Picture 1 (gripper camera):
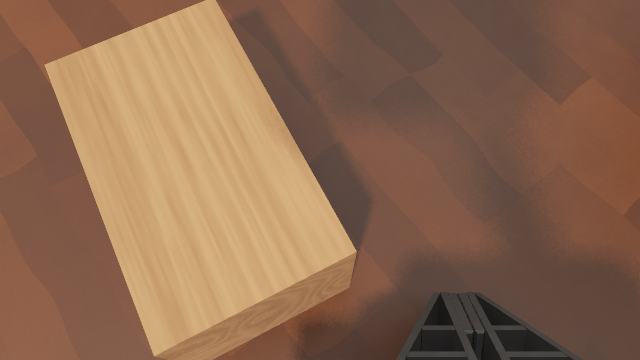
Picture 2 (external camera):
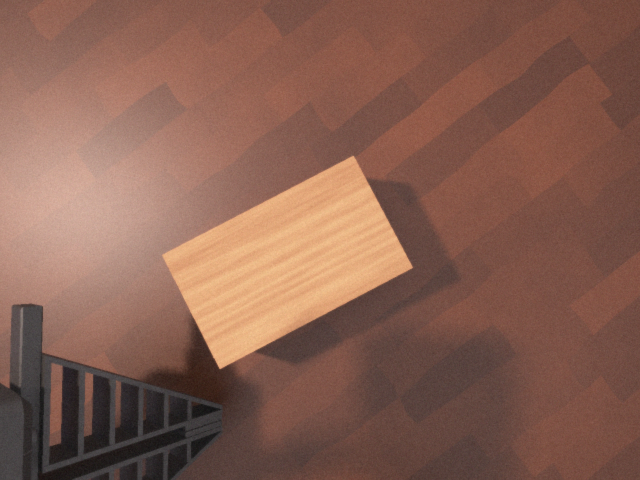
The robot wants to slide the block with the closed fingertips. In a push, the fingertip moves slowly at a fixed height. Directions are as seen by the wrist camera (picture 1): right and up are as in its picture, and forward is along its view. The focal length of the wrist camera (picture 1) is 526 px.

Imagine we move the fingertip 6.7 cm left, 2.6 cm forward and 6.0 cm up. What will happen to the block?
It slides, and turns counterclockwise by about 30° (seen from above).
